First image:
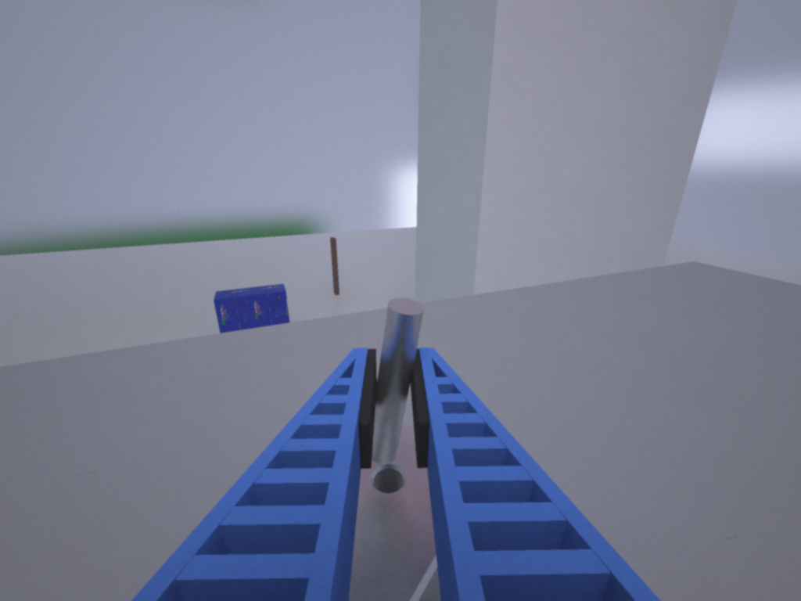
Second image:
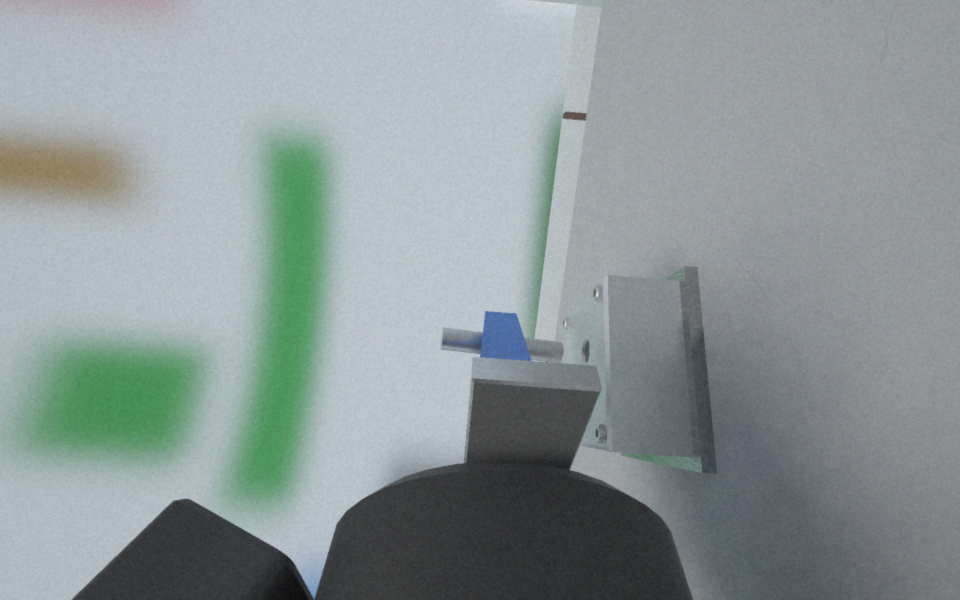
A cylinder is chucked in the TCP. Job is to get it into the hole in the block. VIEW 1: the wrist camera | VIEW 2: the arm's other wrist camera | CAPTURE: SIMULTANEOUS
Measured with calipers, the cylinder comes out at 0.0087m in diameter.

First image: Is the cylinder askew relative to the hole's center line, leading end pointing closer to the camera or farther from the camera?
farther
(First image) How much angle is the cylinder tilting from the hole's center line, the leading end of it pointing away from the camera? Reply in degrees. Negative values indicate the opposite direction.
5
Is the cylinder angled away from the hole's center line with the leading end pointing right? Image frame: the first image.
no
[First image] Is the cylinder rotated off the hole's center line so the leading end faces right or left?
left
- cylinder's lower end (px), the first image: (382, 451)
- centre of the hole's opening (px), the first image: (388, 478)
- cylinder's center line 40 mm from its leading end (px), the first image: (401, 336)
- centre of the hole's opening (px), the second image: (585, 351)
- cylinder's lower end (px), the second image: (559, 352)
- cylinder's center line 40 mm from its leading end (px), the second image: (463, 340)
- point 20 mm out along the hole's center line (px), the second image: (536, 347)
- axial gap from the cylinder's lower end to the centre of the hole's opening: 10.5 mm
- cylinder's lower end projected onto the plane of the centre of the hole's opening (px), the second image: (584, 354)
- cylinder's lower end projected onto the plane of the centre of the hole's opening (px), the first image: (382, 478)
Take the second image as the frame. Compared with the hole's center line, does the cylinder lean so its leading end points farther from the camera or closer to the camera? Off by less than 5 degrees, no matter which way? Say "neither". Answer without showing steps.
farther
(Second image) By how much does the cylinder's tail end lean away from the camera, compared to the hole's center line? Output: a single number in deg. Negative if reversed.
-9
